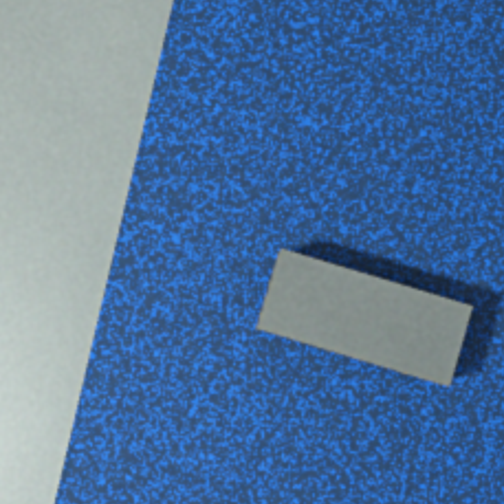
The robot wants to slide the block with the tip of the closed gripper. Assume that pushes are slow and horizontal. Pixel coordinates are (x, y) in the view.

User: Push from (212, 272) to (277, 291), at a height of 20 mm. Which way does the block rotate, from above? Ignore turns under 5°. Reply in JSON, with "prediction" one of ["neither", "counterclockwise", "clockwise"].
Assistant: {"prediction": "neither"}
